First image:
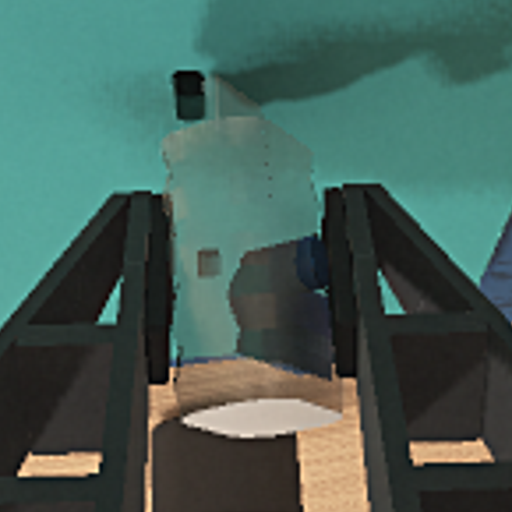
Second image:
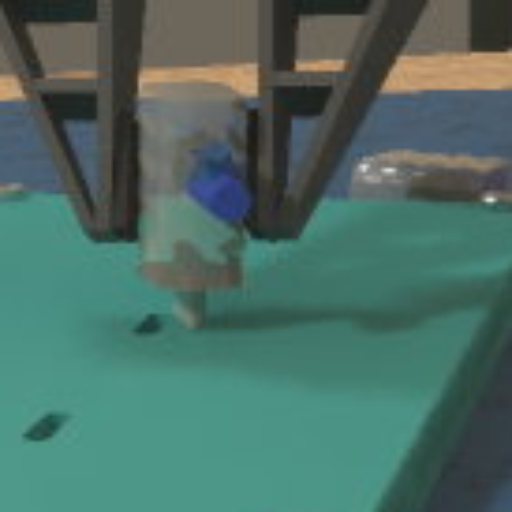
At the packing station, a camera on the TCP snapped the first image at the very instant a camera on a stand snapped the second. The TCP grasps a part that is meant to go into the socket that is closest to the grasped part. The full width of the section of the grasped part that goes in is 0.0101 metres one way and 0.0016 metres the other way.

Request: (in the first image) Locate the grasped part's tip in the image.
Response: [232, 93]
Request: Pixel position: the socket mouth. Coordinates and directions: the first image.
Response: [189, 96]
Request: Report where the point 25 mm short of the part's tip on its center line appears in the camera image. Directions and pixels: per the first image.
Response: [261, 392]
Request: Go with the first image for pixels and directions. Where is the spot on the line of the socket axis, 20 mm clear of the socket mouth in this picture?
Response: [197, 325]
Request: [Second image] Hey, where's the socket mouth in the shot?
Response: [153, 323]
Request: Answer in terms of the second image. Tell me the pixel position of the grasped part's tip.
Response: [188, 321]
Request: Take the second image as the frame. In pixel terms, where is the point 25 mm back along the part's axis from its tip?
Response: [192, 107]
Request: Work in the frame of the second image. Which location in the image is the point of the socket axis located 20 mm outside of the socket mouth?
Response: [150, 152]
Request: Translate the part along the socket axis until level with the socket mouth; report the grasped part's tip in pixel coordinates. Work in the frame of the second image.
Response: [188, 323]
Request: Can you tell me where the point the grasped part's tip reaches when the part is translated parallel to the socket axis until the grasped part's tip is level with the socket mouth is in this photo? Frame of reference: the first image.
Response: [232, 90]
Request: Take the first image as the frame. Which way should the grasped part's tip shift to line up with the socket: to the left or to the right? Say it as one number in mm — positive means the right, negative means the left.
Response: -4.1
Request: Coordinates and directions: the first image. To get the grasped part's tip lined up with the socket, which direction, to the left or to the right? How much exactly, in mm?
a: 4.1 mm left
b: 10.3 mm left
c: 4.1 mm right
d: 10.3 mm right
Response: a
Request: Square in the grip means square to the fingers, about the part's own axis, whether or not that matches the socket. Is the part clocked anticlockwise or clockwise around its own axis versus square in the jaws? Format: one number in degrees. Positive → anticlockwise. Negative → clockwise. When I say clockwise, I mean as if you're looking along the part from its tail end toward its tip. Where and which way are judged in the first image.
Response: 26
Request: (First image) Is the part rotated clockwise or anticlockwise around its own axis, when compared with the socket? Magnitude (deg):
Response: Anticlockwise, 26 deg
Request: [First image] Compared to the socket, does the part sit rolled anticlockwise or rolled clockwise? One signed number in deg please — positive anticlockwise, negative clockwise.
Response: 26
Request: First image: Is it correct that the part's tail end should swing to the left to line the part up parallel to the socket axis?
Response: Yes
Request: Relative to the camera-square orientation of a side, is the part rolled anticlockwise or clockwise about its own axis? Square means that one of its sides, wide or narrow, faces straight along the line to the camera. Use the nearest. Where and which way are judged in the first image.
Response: Anticlockwise
